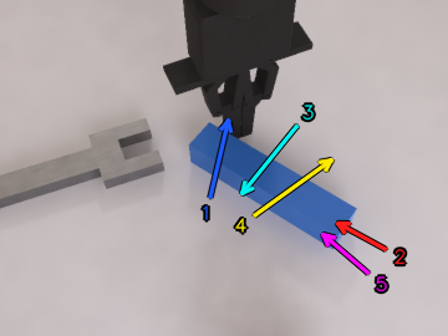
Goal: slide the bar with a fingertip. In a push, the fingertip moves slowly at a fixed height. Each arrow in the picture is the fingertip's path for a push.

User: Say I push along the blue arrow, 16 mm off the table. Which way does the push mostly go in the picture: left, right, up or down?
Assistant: up

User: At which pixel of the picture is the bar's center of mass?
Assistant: (269, 183)

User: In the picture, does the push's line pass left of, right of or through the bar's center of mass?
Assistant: Left of it

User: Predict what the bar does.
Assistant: It slides, and turns clockwise by about 30° (seen from above).
